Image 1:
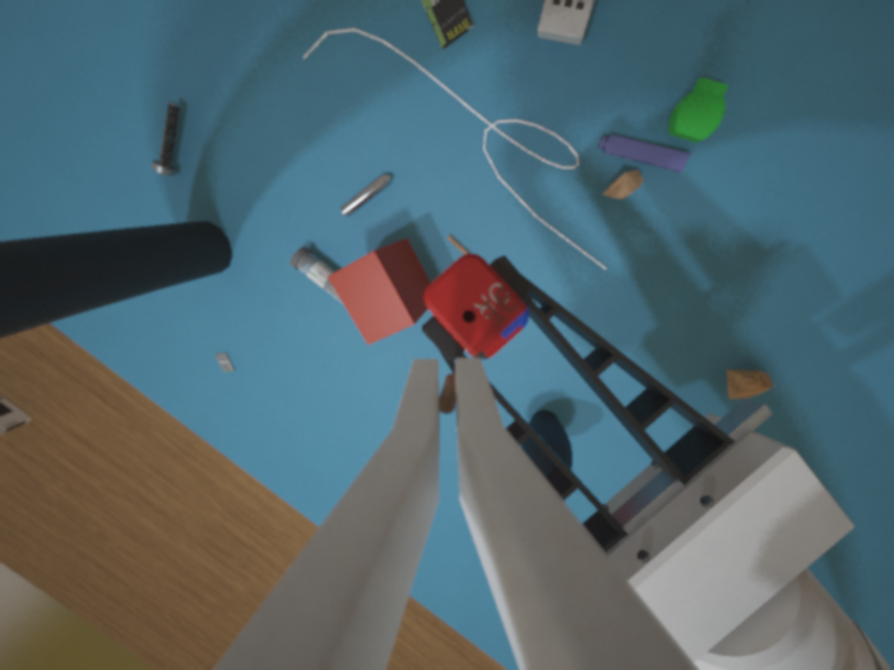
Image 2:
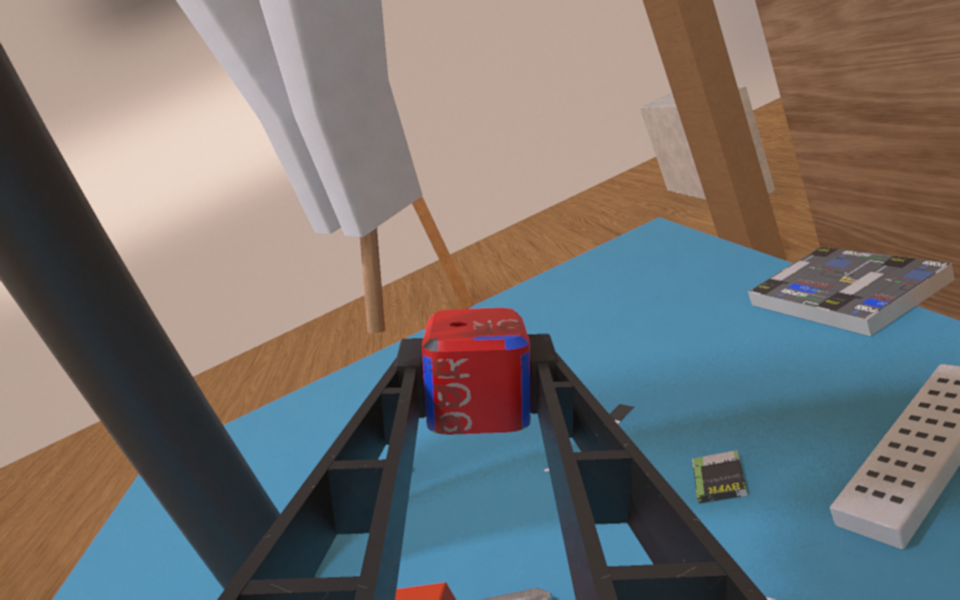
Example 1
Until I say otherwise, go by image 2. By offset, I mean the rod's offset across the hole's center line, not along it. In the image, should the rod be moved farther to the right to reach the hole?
Yes
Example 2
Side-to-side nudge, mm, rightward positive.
21.2 mm
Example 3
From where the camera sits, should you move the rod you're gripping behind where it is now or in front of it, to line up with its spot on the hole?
Behind
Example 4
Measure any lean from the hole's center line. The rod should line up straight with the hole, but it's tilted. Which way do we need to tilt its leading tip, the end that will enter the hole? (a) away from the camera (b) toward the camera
a
